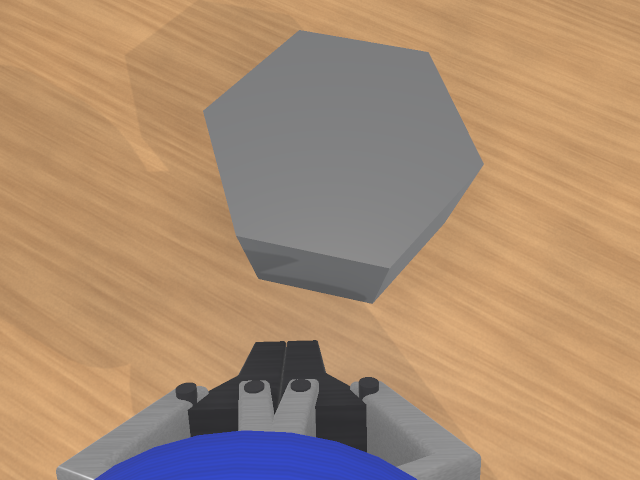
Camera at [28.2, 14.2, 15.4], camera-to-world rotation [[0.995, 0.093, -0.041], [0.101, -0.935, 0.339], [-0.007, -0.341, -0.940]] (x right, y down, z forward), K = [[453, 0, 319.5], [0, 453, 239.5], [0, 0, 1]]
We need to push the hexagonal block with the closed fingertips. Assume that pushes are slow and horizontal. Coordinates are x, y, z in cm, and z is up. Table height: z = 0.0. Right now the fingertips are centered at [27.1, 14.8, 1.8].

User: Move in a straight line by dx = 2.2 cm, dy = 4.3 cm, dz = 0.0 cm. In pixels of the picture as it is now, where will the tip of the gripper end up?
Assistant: [372, 246]

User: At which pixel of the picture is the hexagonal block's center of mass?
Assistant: [337, 173]

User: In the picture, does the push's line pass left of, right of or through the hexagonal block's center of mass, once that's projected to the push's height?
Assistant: Right of it

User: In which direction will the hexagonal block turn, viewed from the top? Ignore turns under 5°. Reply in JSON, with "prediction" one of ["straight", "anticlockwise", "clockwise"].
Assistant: {"prediction": "anticlockwise"}

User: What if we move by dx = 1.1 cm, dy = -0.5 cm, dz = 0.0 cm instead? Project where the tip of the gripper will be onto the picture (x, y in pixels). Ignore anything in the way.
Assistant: [323, 400]

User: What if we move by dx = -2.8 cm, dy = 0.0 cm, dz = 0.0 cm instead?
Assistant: [191, 368]

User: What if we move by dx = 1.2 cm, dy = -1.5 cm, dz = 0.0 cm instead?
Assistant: [322, 440]

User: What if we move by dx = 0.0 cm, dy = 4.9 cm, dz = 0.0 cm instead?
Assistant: [306, 223]
